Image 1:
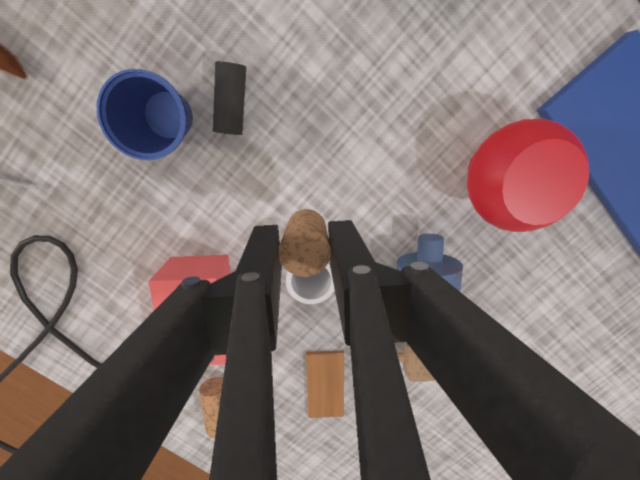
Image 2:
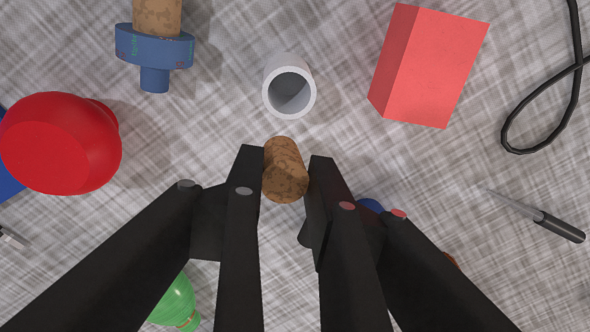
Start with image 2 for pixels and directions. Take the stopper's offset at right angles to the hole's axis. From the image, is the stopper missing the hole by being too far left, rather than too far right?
Yes

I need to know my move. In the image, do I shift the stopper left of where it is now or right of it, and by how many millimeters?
Right of it, 6.1 mm

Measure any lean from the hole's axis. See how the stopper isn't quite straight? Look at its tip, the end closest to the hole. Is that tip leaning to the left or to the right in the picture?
Left

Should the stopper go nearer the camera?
Yes

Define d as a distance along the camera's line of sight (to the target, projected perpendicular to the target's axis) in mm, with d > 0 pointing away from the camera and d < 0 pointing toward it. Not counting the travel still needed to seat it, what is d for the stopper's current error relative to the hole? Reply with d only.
25.8

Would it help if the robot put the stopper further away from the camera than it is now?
No
